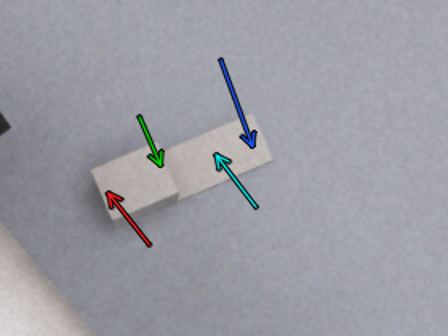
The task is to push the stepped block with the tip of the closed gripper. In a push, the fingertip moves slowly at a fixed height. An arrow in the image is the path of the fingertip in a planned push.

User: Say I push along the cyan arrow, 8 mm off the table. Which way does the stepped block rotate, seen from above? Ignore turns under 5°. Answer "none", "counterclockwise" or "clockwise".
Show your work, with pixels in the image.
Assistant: The push goes from (256, 207) to (216, 155).
In the image, it goes mostly up.
The center of mass is at (154, 180).
The push's line passes right of the center of mass.
Pushing up, right of the center of mass, turns it counterclockwise.
Answer: counterclockwise
